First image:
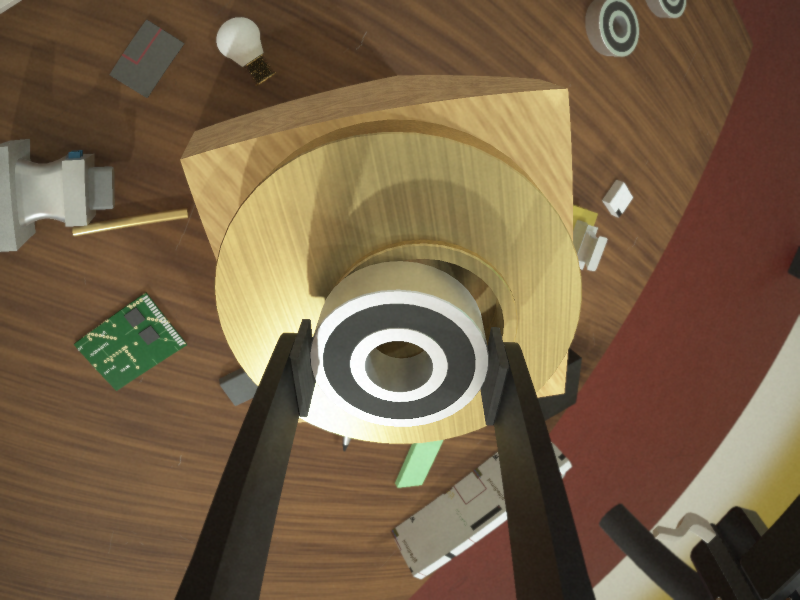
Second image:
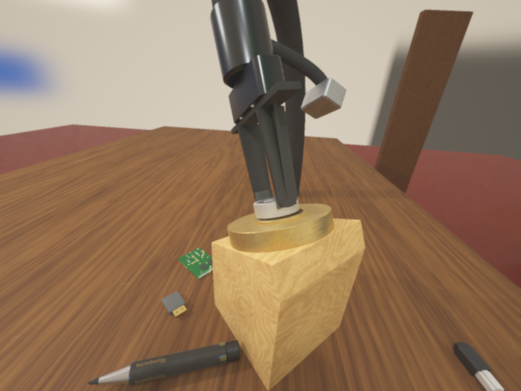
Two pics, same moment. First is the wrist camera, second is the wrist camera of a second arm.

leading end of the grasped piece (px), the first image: (400, 334)
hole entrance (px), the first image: (421, 332)
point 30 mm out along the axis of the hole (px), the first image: (423, 414)
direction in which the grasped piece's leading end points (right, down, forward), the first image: [0.04, -0.54, 0.84]
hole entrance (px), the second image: (280, 214)
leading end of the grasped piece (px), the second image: (277, 212)
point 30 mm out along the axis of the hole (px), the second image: (274, 184)
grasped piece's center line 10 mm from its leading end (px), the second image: (275, 203)
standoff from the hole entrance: 1.0 mm
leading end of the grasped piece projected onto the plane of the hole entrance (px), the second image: (277, 213)
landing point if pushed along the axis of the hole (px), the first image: (400, 332)

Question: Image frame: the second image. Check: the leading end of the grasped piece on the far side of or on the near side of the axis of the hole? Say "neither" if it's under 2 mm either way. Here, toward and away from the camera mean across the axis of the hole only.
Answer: far side
